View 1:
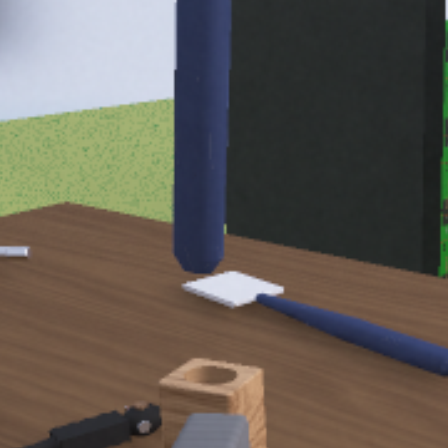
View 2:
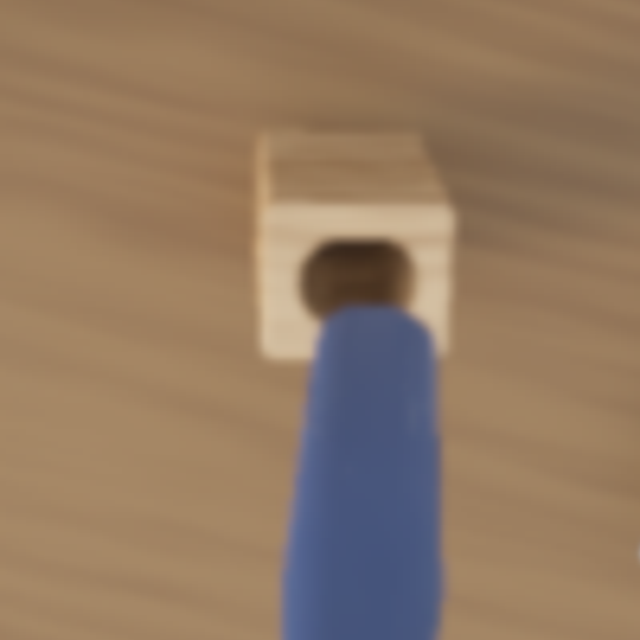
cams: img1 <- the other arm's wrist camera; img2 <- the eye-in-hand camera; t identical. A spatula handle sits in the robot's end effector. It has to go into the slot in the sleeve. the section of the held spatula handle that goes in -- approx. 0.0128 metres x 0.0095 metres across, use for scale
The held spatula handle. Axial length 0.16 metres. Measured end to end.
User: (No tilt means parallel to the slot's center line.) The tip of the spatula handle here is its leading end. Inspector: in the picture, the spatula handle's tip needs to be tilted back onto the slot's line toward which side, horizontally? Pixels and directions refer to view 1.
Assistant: Right

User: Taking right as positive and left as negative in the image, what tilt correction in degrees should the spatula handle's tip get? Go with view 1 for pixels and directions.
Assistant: 6°

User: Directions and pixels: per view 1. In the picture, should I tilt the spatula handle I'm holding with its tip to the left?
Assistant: No

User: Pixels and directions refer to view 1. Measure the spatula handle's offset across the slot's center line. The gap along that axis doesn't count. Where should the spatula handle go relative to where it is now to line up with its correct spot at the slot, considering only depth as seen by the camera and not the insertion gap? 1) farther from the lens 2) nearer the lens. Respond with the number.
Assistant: 1

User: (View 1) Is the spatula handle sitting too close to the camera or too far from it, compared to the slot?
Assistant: Too close

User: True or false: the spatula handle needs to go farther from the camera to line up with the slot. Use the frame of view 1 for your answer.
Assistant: True
